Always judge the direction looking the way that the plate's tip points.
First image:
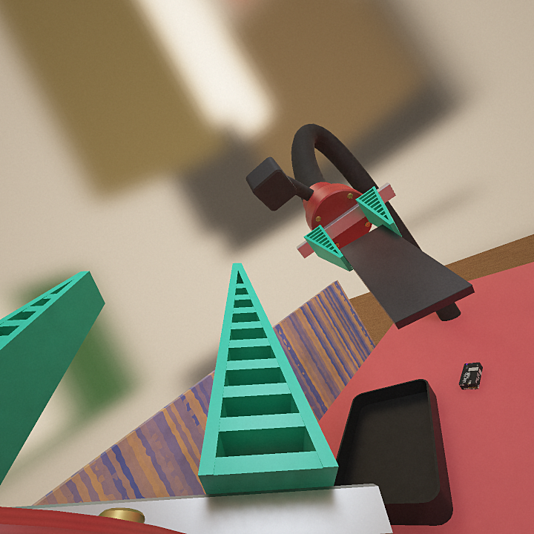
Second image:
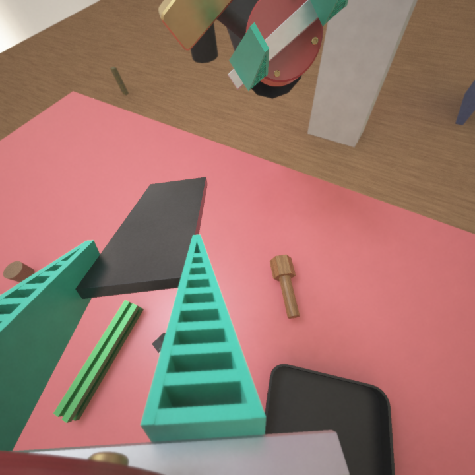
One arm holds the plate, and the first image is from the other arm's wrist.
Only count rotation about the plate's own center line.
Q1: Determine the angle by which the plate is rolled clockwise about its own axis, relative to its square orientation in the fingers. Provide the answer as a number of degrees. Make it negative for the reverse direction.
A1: -5
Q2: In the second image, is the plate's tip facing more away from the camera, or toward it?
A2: Away
